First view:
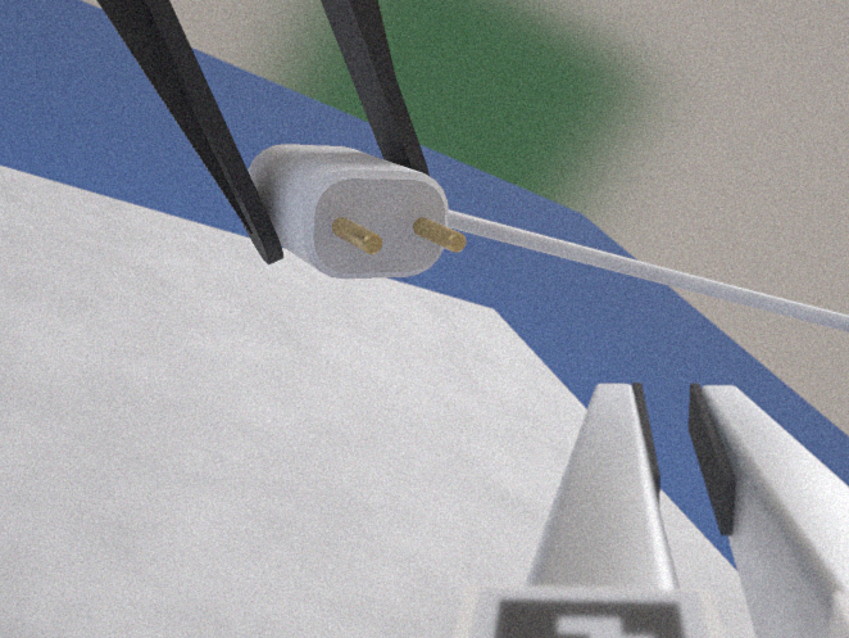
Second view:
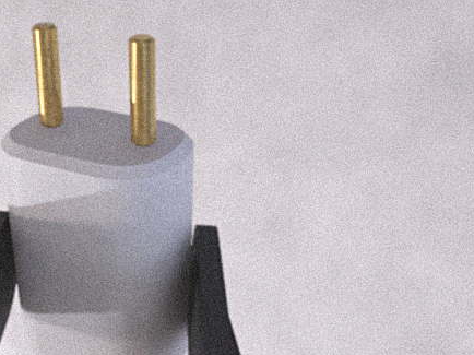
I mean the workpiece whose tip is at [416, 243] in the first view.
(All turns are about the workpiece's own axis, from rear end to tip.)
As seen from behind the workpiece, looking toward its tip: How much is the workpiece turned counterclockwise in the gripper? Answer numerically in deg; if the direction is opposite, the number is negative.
26
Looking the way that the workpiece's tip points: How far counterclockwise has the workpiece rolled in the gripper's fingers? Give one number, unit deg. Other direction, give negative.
26
